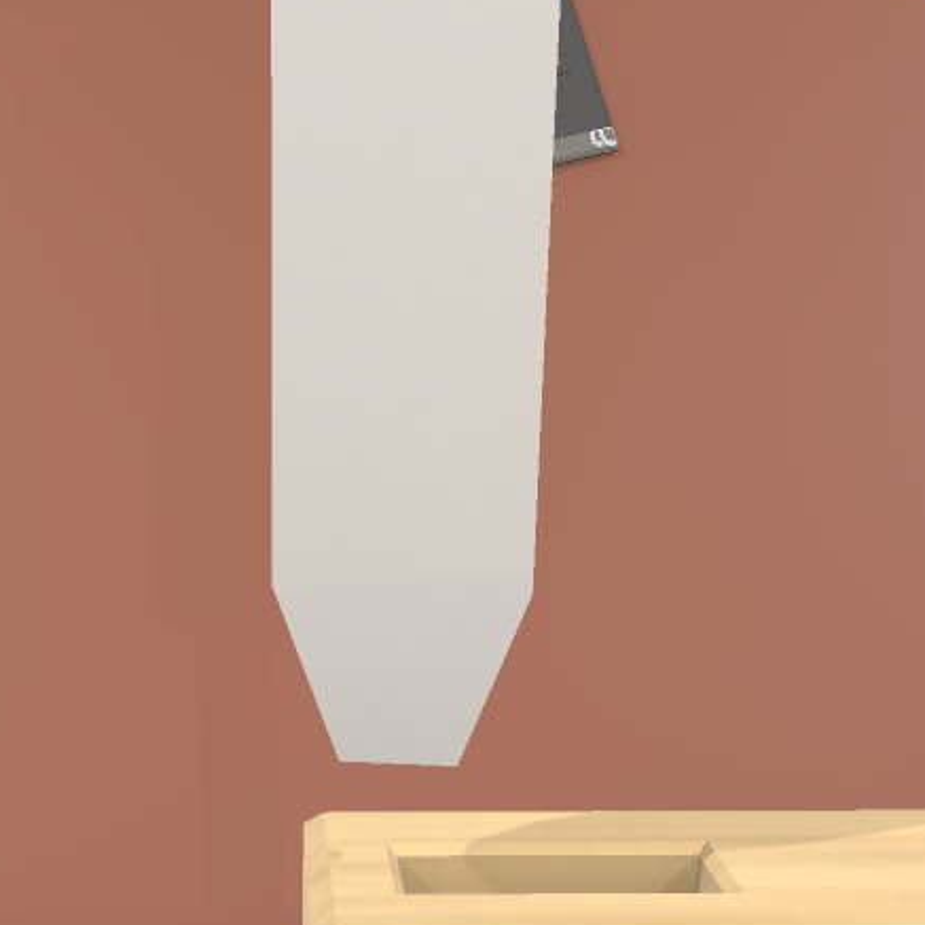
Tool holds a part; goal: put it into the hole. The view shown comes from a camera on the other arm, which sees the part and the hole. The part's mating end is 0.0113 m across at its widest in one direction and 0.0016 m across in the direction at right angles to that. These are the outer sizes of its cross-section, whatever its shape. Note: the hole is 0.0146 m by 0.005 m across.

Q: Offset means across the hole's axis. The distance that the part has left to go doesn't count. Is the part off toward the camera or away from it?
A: toward
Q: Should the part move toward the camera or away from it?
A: away
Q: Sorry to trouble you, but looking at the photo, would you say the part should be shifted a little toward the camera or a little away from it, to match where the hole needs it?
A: away
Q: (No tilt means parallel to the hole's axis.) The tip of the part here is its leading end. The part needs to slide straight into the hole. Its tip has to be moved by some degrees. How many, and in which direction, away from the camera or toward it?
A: 3 degrees, away from the camera.
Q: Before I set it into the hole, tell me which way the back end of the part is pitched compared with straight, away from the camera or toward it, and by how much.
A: Away from the camera by 3°
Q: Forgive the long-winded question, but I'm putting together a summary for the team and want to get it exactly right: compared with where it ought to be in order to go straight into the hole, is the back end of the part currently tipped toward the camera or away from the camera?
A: Away
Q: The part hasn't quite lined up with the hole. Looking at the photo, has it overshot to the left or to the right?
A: It has overshot to the left.
